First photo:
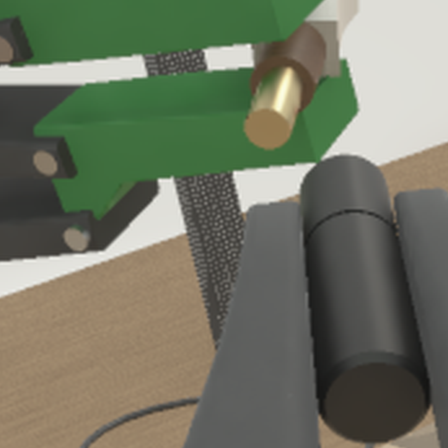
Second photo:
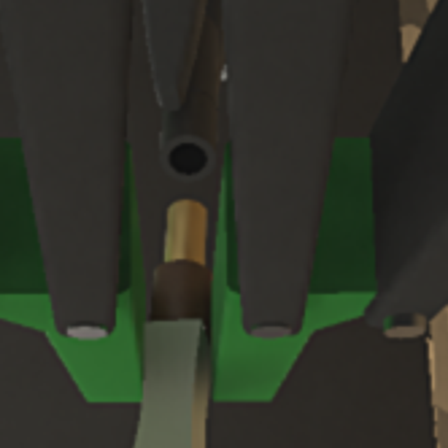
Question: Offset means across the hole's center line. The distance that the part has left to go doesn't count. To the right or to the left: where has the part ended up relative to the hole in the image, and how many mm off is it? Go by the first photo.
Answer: To the left, 9.0 mm

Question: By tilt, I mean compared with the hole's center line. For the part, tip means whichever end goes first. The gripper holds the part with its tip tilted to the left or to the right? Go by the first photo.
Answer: The tip is tilted to the left.

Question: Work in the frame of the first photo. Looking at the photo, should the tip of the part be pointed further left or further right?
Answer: It should be pointed further right.

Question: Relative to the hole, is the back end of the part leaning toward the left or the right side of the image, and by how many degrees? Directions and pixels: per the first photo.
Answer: Toward the right side, 11.3 degrees

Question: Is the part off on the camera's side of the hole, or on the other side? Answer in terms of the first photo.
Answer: the other side

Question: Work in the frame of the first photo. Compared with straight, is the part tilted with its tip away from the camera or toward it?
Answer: It's tilted with its tip away from the camera.
